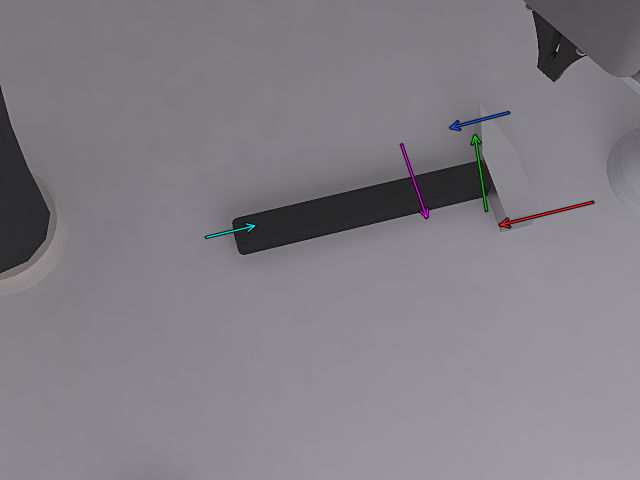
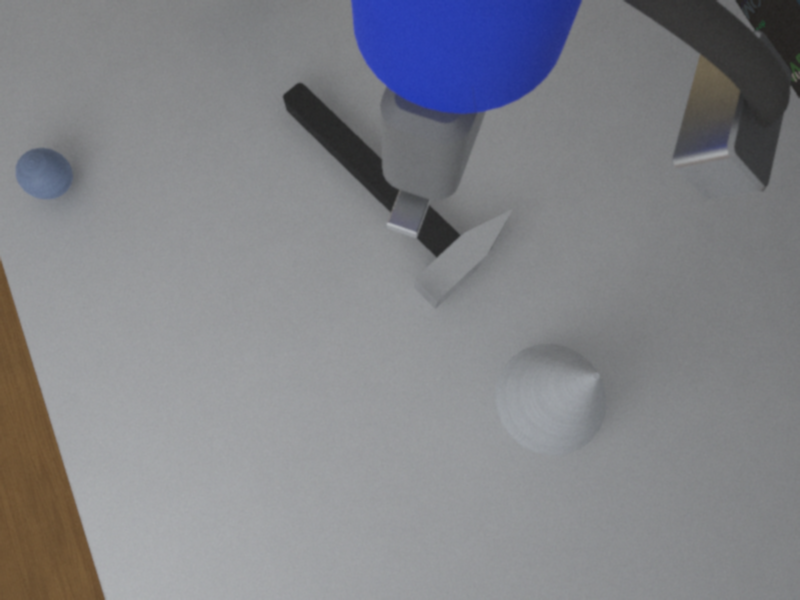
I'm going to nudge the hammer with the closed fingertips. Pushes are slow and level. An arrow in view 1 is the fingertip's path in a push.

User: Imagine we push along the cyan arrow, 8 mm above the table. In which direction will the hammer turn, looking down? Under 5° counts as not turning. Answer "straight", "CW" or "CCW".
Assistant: straight
